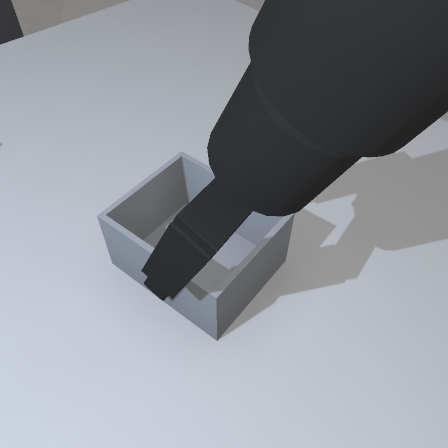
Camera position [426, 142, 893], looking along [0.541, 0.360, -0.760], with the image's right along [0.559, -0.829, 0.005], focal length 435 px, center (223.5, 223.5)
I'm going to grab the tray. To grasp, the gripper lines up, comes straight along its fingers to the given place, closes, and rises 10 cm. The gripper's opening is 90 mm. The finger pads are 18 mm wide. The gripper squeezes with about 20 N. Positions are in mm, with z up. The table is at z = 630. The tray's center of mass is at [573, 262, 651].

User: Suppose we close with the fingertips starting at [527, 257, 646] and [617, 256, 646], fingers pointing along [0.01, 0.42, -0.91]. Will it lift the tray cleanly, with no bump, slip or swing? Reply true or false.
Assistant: true
